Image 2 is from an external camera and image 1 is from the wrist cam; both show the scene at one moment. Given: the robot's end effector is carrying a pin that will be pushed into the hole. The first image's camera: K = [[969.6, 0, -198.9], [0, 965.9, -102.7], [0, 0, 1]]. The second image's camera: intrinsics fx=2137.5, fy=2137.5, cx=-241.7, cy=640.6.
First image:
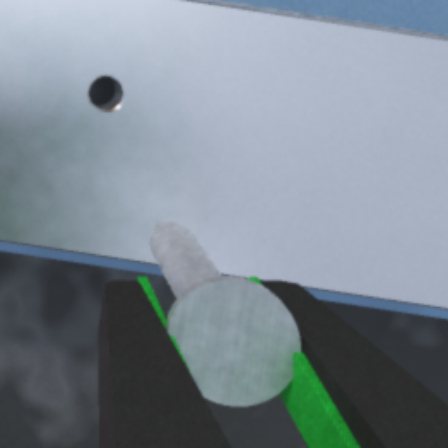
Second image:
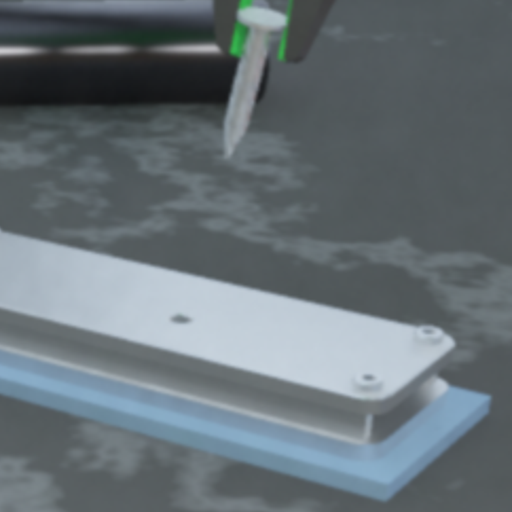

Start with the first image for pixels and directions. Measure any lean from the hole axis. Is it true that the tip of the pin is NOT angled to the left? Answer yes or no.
yes
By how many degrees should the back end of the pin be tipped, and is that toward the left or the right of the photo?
9°, toward the right.
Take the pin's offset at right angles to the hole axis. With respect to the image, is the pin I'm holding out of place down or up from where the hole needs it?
down
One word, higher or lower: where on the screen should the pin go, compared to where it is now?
higher
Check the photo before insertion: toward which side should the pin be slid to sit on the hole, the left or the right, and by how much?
The right, 5 mm
